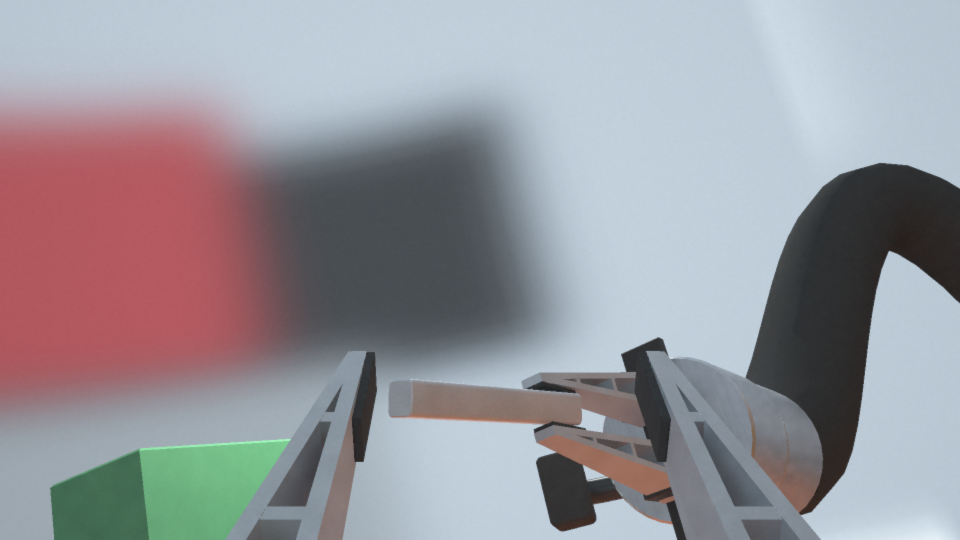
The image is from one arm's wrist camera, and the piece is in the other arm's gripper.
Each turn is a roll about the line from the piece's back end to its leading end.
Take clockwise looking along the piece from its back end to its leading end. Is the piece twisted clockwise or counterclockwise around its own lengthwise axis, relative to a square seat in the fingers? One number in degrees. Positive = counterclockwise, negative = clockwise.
19
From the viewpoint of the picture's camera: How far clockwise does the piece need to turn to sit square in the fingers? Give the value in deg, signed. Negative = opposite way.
-19
